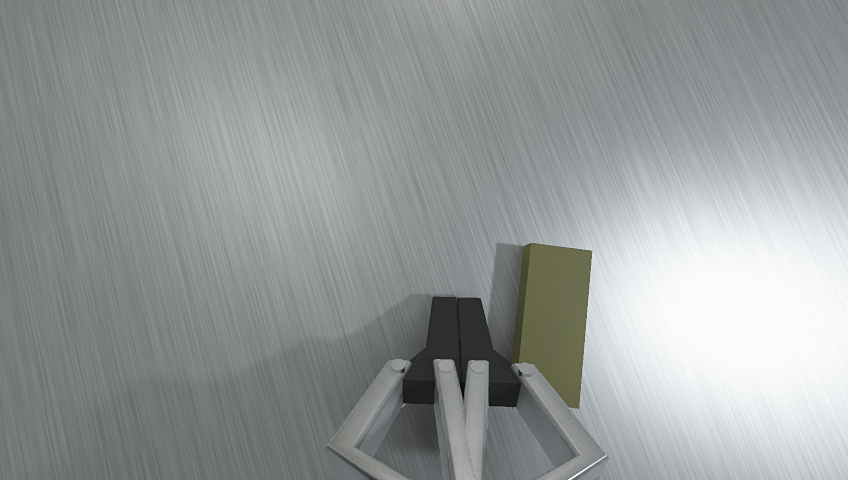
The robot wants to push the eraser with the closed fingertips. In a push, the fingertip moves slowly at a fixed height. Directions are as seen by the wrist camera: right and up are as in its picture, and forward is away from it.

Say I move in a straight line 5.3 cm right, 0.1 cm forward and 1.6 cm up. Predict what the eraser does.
It slides, and turns clockwise by about 25° (seen from above).
